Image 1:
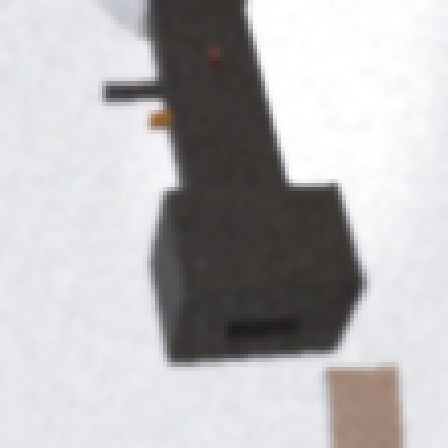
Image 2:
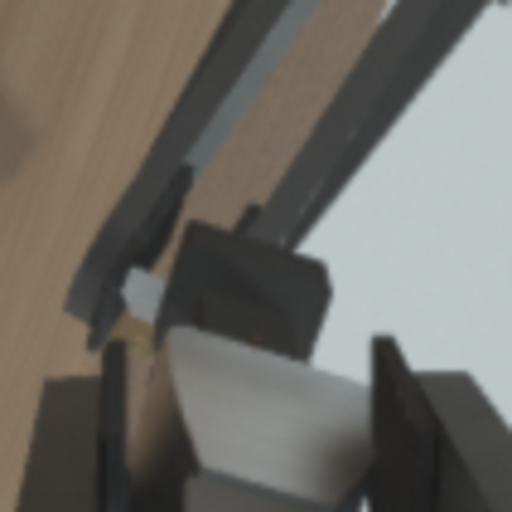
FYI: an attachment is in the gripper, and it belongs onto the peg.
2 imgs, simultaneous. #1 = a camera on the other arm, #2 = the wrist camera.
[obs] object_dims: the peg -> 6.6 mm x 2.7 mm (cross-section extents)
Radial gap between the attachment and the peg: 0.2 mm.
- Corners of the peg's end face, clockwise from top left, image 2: [132, 267], [187, 289], [178, 312], [123, 290]
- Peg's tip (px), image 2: [155, 289]
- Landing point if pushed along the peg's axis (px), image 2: [239, 293]

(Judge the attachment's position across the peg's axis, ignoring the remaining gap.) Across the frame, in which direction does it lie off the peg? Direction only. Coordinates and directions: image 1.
left

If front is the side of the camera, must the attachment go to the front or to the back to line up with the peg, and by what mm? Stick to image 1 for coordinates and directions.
To the back, 4.8 mm.

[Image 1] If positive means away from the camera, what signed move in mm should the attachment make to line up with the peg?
+4.8 mm
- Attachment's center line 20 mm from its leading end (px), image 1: [223, 139]
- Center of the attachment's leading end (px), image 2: [241, 291]

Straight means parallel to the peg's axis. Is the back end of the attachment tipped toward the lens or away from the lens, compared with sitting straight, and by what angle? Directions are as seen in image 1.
Away from the lens, 17°

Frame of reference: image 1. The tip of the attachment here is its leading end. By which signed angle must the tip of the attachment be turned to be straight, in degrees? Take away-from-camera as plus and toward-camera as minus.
+17°

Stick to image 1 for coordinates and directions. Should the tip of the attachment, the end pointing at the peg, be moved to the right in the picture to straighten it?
No
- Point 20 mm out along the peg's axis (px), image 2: [155, 278]
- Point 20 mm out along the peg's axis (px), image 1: [343, 150]
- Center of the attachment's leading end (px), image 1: [265, 327]
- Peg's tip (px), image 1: [359, 368]
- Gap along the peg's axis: 3.3 mm
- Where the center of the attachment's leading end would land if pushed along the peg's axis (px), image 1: [267, 365]
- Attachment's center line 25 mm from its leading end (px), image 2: [243, 364]

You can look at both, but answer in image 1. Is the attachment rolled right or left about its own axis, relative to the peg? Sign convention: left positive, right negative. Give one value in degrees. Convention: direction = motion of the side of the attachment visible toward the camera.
-4

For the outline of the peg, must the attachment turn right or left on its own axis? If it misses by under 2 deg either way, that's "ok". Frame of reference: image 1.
Left
